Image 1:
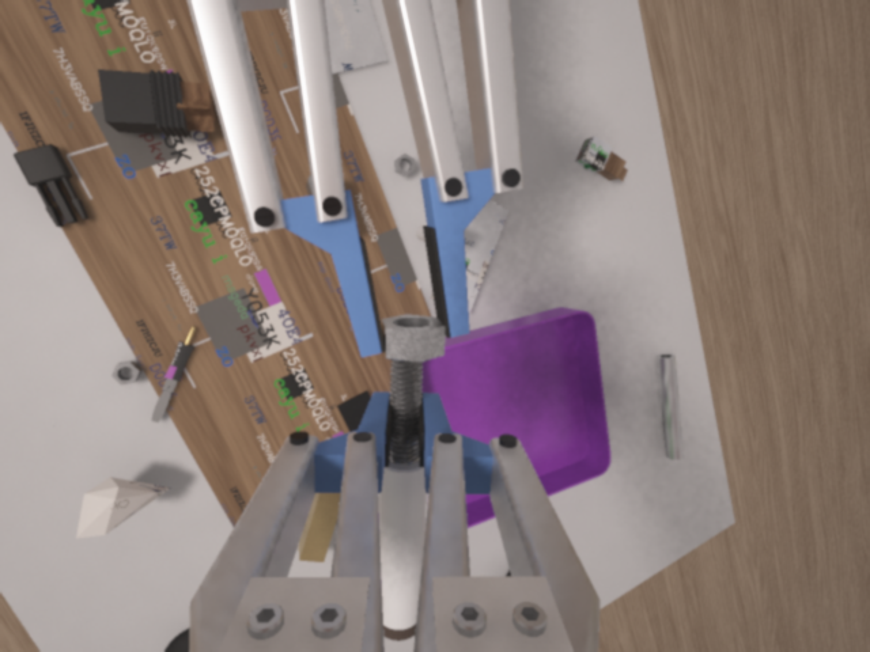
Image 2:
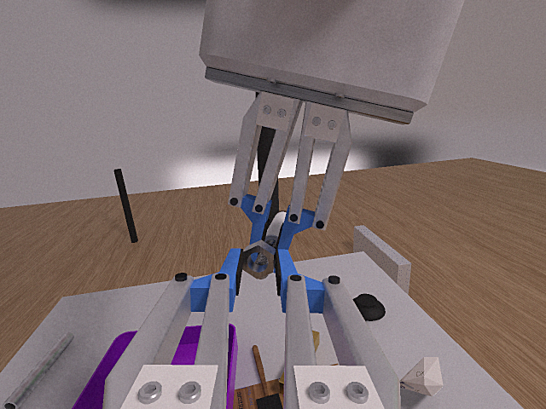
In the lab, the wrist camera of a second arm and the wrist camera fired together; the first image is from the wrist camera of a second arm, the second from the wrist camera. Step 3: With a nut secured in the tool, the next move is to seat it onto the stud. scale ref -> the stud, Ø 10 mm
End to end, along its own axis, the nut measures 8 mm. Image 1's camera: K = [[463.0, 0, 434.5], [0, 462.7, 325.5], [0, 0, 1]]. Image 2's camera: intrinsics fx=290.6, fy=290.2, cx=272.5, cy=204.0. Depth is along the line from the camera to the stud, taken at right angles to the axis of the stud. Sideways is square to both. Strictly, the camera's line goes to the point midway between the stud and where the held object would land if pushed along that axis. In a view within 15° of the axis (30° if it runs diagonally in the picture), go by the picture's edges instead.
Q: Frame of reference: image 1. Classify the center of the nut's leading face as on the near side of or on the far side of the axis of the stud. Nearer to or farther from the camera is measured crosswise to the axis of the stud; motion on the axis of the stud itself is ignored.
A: Near side
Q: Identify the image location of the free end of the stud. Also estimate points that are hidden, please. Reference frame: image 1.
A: (407, 344)
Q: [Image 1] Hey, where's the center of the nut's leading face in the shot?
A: (412, 351)
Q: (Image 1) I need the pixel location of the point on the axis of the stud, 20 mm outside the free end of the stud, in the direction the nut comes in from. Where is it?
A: (409, 277)
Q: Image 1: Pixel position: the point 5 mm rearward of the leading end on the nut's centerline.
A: (412, 334)
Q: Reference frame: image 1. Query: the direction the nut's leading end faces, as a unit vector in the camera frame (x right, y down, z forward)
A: [-0.02, 0.96, 0.26]
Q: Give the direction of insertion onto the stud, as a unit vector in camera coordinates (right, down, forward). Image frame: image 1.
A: [-0.04, 0.97, 0.23]
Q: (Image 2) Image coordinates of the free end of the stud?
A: (259, 271)
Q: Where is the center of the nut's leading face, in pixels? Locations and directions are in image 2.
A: (260, 255)
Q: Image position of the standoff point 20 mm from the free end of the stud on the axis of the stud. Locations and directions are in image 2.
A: (251, 290)
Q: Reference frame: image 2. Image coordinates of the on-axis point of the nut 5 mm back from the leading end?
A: (258, 259)
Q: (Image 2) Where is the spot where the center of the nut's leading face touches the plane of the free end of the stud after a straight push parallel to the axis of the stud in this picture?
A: (260, 255)
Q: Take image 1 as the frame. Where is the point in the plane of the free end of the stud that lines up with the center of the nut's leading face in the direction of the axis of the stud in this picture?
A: (412, 353)
